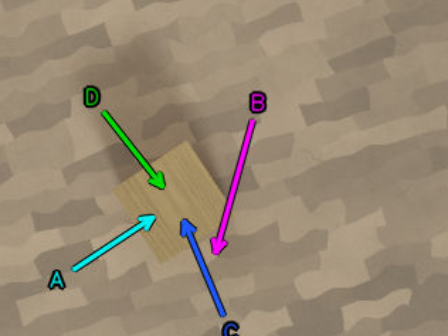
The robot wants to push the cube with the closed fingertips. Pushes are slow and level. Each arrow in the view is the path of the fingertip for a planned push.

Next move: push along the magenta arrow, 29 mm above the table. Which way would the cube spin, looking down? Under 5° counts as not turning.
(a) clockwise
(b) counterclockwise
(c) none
a

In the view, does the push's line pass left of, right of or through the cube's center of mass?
Right of it

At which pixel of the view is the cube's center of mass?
(175, 201)

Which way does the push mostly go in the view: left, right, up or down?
down

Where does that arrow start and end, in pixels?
From (252, 121) to (216, 252)
